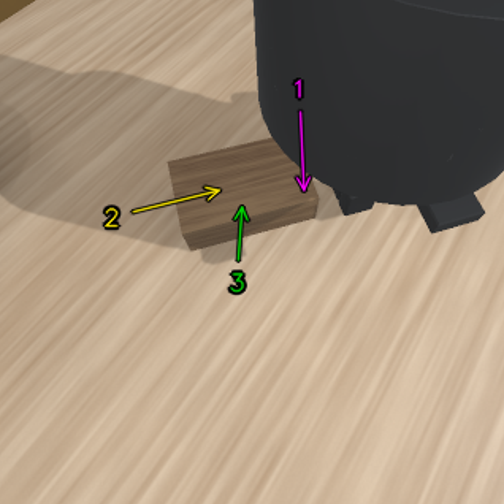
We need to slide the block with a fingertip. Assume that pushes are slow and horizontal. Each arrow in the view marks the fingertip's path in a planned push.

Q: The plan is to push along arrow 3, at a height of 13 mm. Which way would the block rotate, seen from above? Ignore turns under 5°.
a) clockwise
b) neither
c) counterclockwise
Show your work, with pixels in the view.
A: The push goes from (238, 260) to (242, 207).
In the view, it goes mostly up.
The center of mass is at (243, 190).
The push's line passes through the center of mass.
Pushing up, through the center of mass, slides it with almost no turn.
Answer: b
